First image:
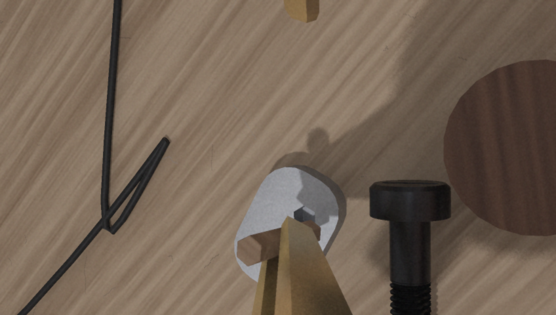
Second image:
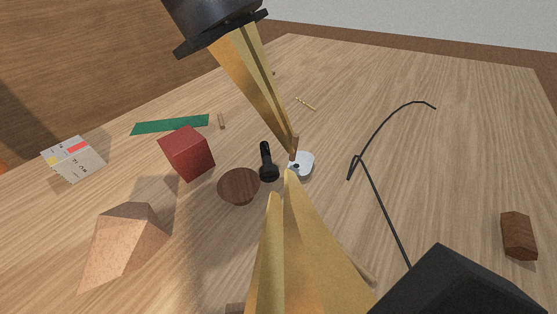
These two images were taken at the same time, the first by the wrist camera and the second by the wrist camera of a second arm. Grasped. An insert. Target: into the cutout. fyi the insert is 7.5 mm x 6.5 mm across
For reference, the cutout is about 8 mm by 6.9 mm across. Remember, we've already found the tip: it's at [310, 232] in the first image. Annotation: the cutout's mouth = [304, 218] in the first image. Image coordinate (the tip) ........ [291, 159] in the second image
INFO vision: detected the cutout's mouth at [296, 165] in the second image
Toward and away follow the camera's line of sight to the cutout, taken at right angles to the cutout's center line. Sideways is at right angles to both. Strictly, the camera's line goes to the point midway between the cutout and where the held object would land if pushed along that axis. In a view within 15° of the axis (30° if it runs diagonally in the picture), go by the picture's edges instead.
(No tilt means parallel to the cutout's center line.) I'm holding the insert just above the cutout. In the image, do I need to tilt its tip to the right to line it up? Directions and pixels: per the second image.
Yes
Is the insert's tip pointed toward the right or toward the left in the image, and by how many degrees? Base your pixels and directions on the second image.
Toward the left, 6°
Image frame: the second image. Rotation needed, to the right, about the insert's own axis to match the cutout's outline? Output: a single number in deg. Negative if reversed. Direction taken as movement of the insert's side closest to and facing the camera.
5
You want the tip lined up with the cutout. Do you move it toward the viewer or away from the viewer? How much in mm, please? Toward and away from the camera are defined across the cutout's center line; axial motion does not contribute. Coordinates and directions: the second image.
Toward, 1 mm
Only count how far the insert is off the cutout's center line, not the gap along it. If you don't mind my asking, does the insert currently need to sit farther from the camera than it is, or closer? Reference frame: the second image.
closer
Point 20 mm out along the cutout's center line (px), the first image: [281, 229]
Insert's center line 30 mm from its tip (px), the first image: [262, 246]
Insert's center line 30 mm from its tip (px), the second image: [295, 140]
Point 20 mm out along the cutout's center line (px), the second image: [296, 153]
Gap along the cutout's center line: 9 mm
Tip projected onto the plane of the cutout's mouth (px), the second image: [291, 164]
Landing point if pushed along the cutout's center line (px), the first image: [319, 227]
